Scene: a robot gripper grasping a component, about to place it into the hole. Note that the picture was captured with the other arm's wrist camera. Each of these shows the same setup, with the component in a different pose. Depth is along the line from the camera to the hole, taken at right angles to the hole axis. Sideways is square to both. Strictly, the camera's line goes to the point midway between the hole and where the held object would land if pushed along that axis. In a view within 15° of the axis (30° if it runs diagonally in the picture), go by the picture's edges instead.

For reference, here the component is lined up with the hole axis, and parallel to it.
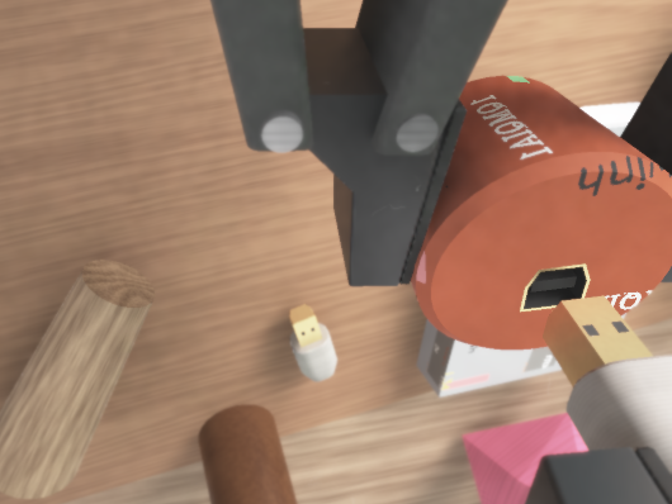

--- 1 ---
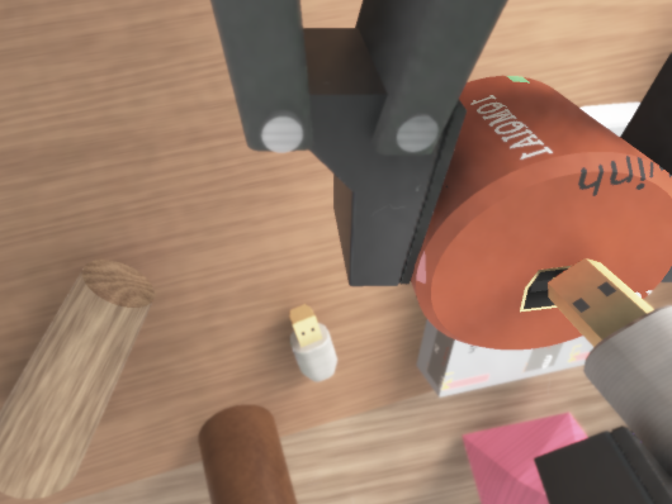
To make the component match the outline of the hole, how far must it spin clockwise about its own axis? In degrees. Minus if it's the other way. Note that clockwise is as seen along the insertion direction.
35

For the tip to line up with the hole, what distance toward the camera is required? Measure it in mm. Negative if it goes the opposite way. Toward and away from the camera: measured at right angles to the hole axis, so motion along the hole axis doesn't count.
-3

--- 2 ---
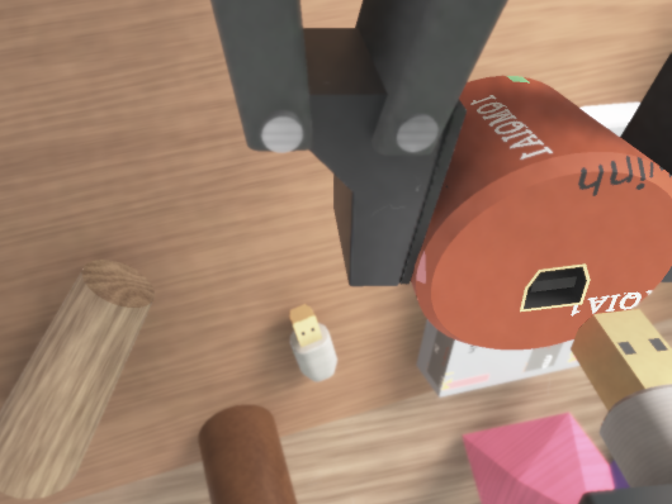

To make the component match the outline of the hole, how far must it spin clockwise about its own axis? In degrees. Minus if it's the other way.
0

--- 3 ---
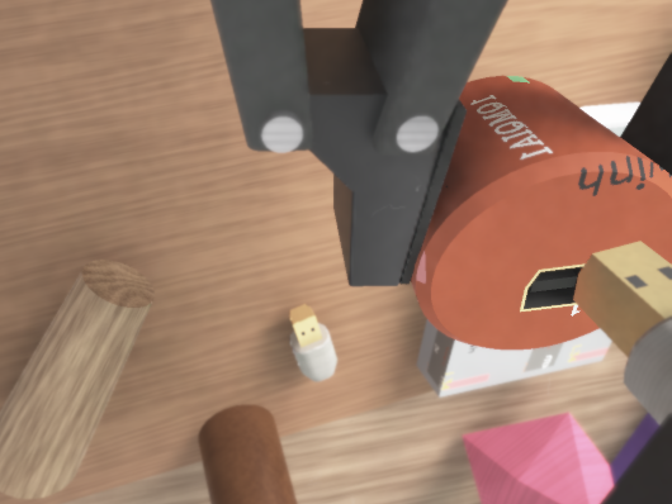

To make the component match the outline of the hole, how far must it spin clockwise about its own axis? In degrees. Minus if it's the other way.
4

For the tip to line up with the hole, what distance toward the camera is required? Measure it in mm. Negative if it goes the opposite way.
-10

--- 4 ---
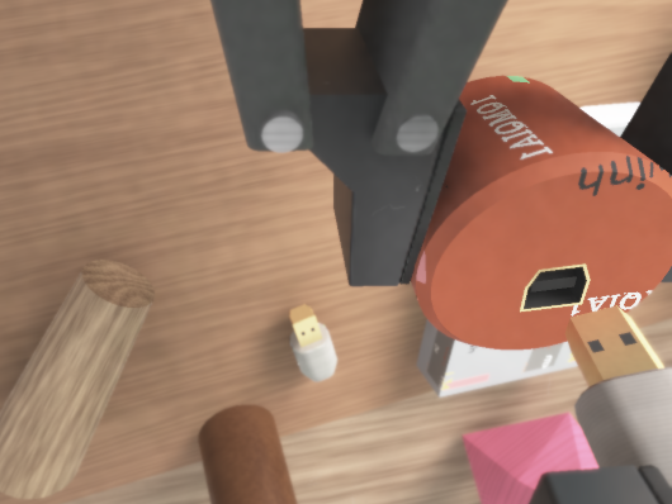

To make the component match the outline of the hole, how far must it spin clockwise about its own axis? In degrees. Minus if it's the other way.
21

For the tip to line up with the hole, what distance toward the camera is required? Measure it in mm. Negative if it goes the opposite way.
2

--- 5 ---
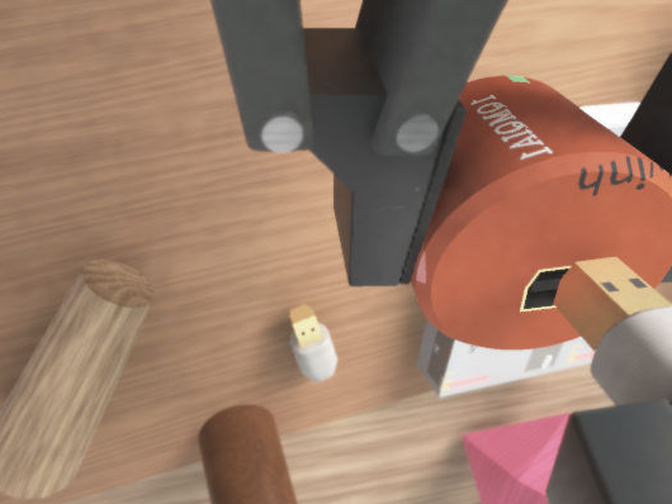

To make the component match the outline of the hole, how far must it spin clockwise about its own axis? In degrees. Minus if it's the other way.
-4

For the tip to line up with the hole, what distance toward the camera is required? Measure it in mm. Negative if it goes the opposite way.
-3

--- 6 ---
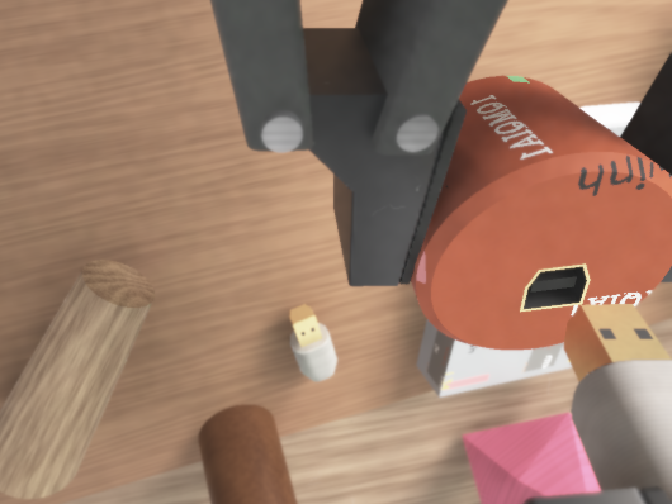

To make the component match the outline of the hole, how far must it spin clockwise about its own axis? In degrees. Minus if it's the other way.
2

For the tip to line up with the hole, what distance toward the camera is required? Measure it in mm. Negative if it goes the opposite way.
-3

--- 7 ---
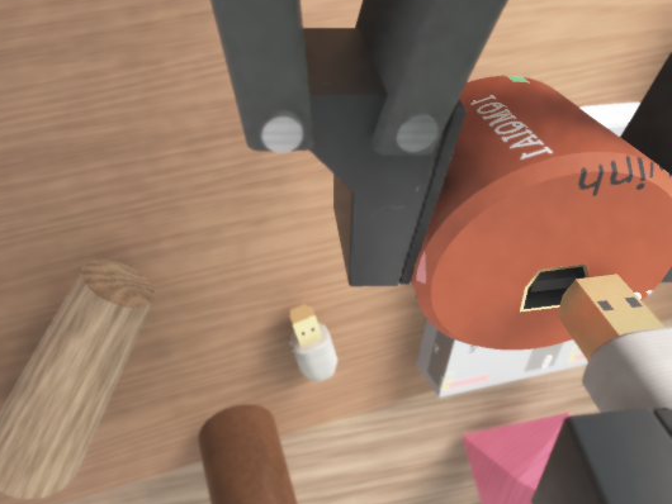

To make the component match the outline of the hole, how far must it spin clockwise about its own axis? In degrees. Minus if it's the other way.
0
